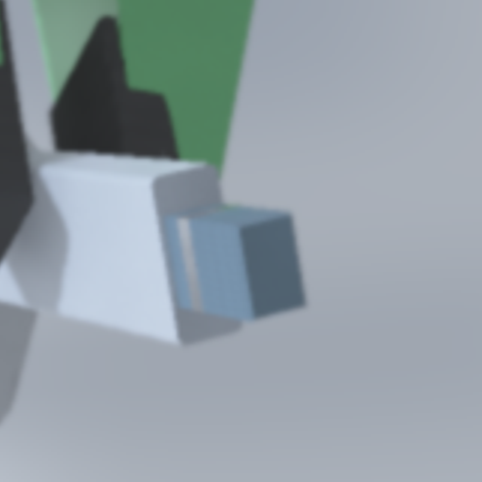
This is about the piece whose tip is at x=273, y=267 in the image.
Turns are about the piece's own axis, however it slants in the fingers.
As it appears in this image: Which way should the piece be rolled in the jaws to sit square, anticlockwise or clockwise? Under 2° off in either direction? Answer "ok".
Clockwise
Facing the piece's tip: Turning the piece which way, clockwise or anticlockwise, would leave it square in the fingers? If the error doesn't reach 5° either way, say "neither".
Clockwise
